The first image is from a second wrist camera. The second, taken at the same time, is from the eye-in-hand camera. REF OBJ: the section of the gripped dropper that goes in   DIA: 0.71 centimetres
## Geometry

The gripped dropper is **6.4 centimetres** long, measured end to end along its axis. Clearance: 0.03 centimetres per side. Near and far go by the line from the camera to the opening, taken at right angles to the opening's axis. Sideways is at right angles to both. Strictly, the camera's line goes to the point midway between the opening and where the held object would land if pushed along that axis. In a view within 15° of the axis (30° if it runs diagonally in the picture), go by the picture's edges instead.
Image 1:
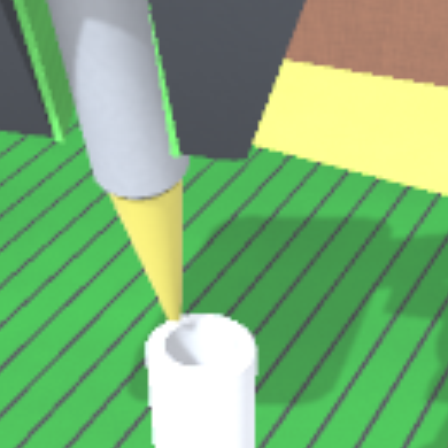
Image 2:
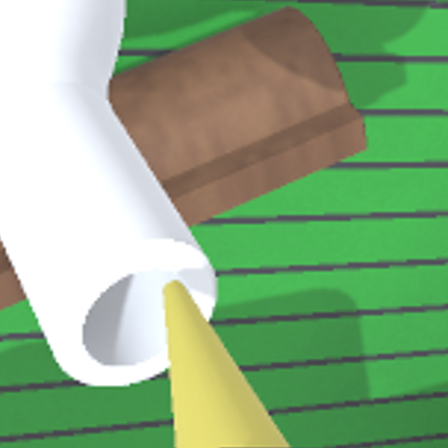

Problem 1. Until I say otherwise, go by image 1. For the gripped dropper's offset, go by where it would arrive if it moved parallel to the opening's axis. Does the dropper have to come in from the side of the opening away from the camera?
Yes

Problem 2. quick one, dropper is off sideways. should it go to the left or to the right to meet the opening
to the right

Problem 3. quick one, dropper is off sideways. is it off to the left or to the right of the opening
to the left

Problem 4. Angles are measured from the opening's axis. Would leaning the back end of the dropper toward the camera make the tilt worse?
Yes

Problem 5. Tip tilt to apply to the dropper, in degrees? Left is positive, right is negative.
+6°

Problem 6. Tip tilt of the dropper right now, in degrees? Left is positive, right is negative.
-6°
